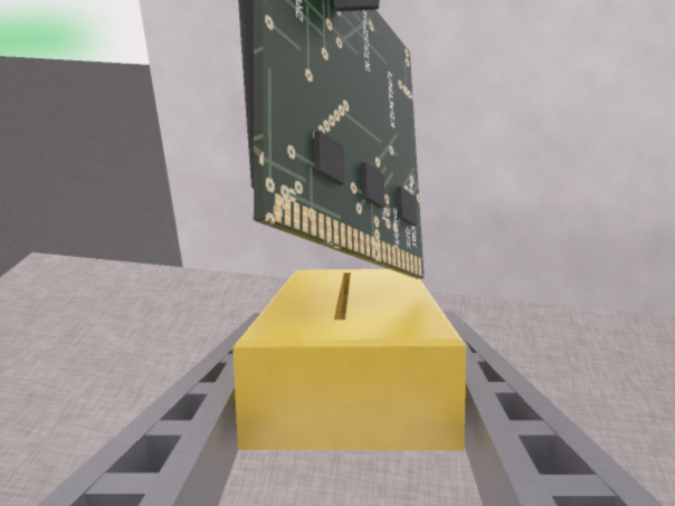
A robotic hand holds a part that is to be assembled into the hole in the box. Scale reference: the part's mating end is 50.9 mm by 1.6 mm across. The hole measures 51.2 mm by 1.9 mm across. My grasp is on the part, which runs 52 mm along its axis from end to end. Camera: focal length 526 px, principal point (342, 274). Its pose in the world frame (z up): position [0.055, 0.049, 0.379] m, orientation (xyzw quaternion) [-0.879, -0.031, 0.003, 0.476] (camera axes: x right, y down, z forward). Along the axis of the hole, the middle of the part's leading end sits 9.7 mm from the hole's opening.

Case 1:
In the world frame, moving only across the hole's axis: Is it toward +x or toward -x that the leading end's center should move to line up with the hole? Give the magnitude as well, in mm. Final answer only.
-x, 3.6 mm
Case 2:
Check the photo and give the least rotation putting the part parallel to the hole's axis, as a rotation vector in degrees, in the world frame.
[20, 2, 0]
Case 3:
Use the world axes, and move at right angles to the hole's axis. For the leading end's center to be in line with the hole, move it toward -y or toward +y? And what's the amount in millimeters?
+y, 20.1 mm
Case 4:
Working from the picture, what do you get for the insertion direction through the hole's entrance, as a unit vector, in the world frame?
[0.06, -0.41, -0.91]
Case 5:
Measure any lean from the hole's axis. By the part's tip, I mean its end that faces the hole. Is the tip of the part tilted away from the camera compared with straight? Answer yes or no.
no
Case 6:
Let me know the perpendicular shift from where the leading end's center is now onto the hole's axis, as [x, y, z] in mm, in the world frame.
[-3.6, 20.1, -9.3]
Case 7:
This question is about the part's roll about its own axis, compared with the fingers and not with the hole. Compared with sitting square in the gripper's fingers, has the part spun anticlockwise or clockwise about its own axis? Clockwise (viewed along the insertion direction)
clockwise
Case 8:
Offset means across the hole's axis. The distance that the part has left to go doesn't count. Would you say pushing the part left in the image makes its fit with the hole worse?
No
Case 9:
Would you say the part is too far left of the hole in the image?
No
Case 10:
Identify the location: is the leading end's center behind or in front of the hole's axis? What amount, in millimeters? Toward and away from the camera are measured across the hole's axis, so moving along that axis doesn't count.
in front, 22.3 mm
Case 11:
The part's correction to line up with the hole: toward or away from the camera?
Away
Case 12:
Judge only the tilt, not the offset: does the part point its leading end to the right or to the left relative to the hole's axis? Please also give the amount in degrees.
right, 1 deg
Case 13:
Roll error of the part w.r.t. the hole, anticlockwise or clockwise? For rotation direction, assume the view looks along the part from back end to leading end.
clockwise
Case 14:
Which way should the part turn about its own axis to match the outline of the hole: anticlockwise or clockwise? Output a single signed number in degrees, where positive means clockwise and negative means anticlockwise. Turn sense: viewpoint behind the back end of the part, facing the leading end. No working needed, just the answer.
-29
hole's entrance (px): (344, 290)
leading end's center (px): (359, 257)
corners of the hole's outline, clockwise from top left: (343, 272), (350, 272), (345, 319), (333, 319)
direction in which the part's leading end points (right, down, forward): [0.03, 0.98, -0.19]
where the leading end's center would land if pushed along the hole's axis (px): (360, 314)
